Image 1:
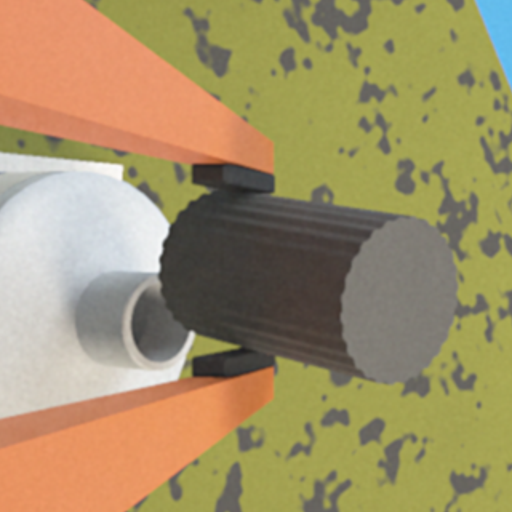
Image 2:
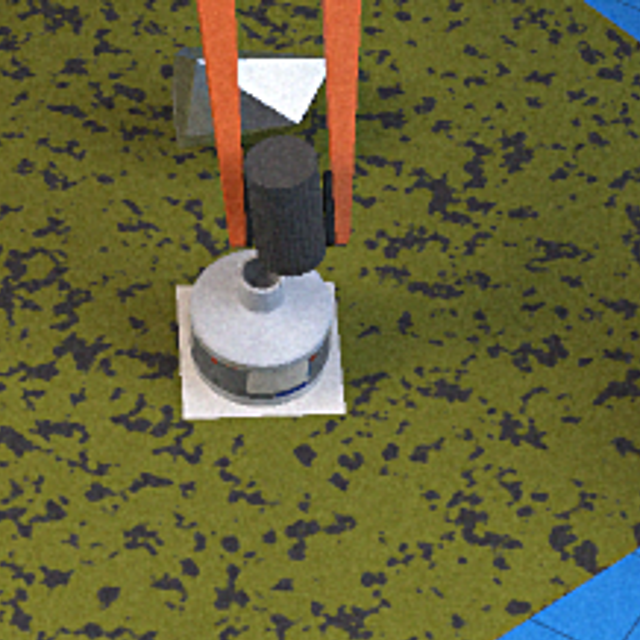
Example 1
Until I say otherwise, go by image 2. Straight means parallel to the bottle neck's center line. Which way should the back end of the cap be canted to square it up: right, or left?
It should be canted right.

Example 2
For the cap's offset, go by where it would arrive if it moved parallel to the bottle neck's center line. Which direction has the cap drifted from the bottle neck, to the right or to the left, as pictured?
It has drifted to the right.

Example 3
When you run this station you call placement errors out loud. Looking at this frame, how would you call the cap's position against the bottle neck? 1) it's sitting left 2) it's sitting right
2

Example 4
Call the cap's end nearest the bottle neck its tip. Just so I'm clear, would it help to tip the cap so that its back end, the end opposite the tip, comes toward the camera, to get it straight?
Yes
